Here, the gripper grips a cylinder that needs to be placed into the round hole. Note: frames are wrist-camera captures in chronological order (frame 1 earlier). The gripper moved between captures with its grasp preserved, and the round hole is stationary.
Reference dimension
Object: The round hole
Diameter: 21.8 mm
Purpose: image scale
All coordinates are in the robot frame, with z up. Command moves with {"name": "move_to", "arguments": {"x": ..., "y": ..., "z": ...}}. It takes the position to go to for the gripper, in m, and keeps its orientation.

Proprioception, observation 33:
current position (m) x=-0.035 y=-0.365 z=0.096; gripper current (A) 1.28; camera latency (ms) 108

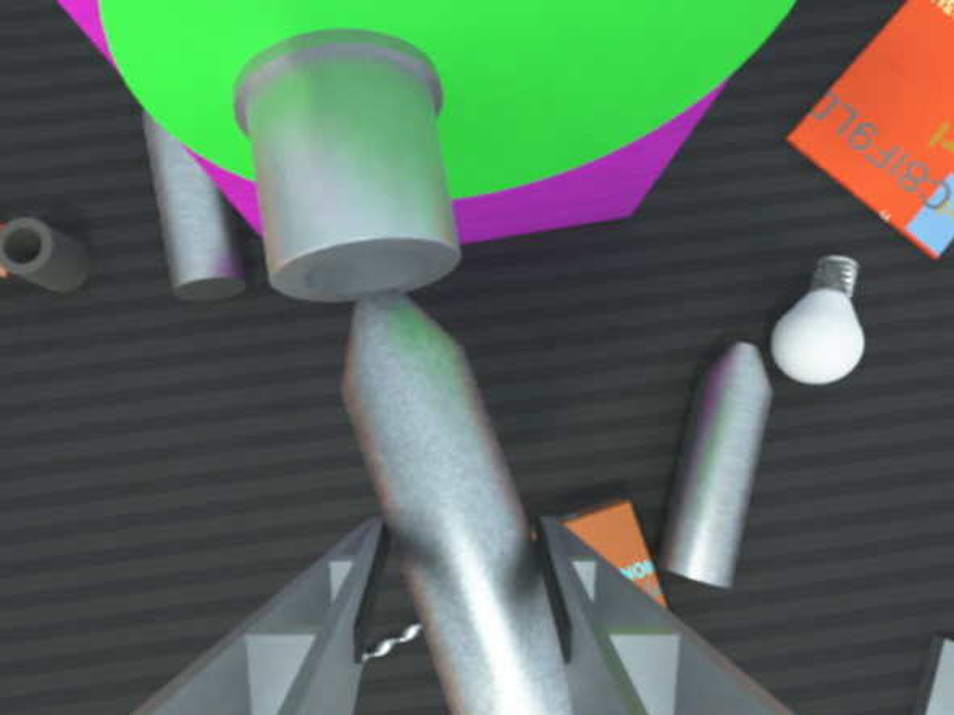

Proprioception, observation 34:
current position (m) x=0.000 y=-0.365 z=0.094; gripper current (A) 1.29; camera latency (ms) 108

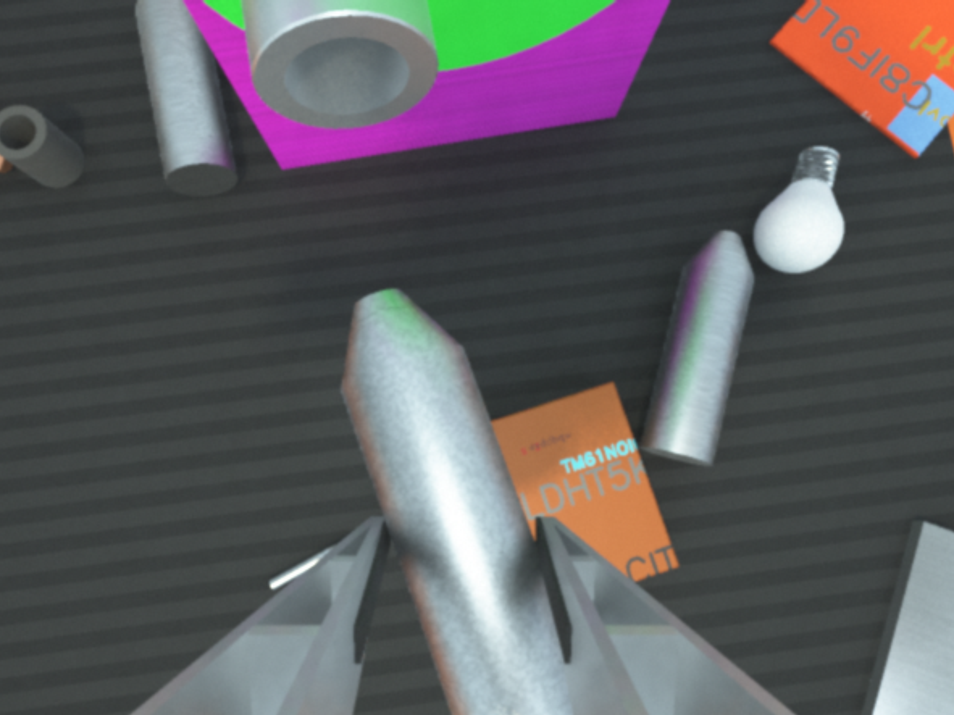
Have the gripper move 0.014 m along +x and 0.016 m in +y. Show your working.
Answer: Now at x=0.000 y=-0.365 z=0.094
Move by x=0.014 y=0.016 z=0.000
x: 0.000 + 0.014 = 0.014
y: -0.365 + 0.016 = -0.349
z: 0.094 + 0.000 = 0.094
Final answer: {"name": "move_to", "arguments": {"x": 0.014, "y": -0.349, "z": 0.094}}
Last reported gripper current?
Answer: 1.29 A
